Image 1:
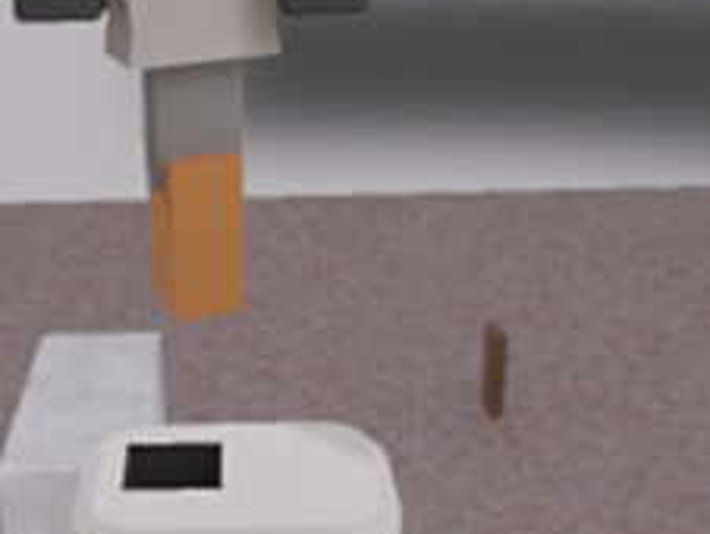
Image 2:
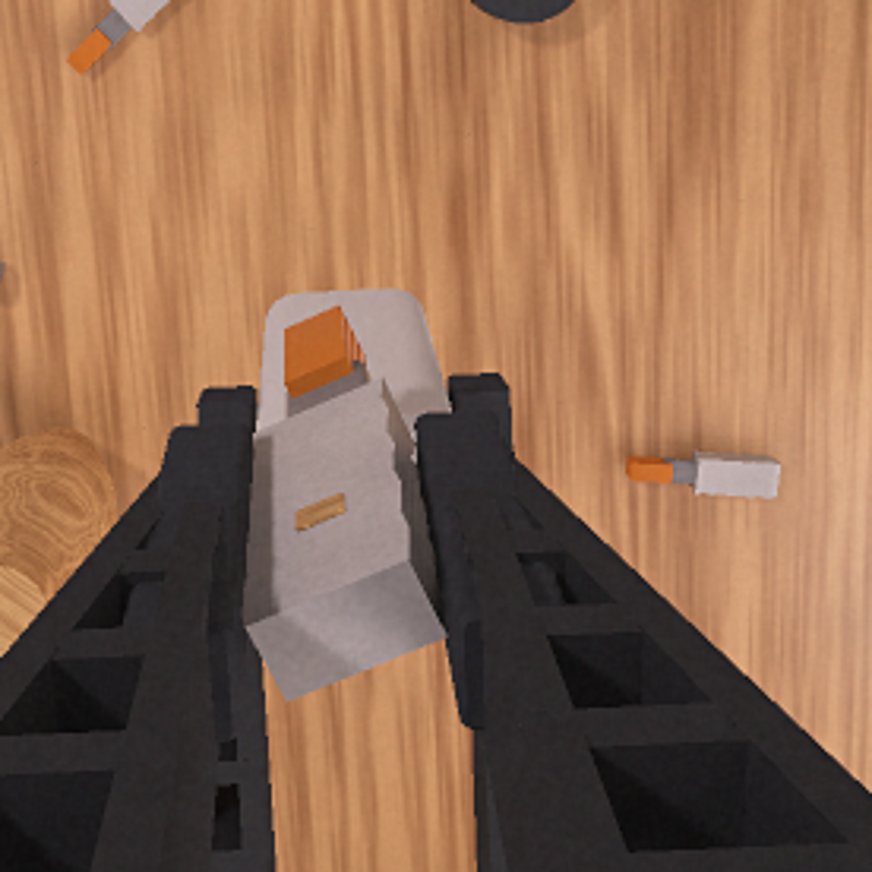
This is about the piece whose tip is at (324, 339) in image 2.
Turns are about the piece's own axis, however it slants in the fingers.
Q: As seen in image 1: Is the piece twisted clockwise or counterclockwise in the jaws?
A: counterclockwise
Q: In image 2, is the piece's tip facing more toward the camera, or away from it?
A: away
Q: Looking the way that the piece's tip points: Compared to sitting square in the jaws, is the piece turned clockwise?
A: no
